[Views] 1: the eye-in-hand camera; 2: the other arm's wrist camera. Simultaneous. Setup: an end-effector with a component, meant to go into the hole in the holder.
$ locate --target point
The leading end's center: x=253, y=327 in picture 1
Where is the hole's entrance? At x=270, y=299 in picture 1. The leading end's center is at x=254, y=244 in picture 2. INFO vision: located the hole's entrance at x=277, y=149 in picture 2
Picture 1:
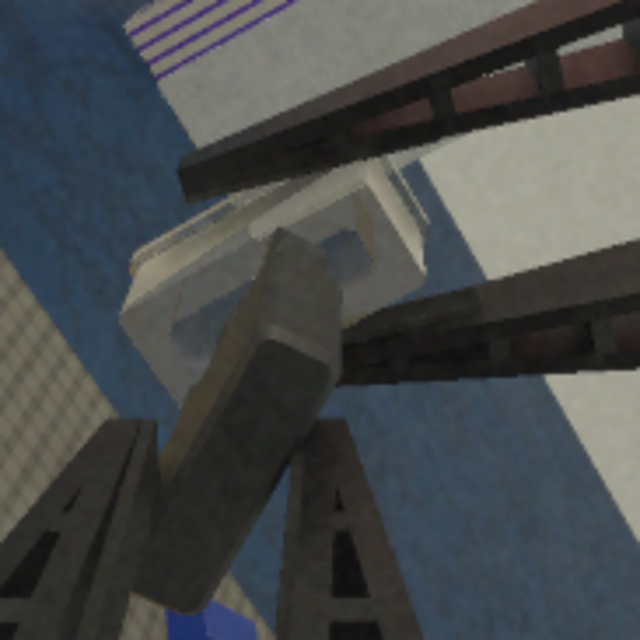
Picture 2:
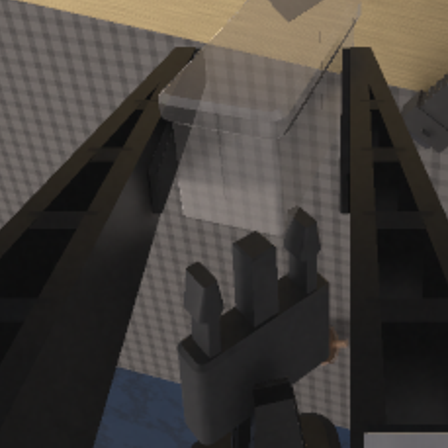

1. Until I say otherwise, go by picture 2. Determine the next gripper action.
Roll the component 31° clockwise, as seen from its back end. Move the component 6.0 mm right. Then guide it straight in.

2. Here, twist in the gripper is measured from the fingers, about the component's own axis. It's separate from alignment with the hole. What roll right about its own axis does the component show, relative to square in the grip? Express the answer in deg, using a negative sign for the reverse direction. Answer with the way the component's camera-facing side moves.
+29
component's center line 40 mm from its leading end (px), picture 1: x=228, y=473
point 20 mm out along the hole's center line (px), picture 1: x=262, y=357
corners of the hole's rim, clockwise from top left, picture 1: x=163, y=328, x=350, y=224, x=379, y=270, x=194, y=371
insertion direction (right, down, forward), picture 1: [0.01, -0.39, 0.92]
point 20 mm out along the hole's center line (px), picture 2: x=282, y=229
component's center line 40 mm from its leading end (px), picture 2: x=260, y=381
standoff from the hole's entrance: 23.1 mm
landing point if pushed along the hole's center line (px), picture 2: x=246, y=152
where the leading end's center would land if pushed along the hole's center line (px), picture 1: x=264, y=262

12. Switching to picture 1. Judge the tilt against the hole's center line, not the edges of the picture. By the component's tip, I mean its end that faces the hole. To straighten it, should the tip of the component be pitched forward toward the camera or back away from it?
The tip should be pitched forward toward the camera.

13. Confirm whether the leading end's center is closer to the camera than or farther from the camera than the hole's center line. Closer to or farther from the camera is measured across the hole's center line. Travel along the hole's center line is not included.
closer

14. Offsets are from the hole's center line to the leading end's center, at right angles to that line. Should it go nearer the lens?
No
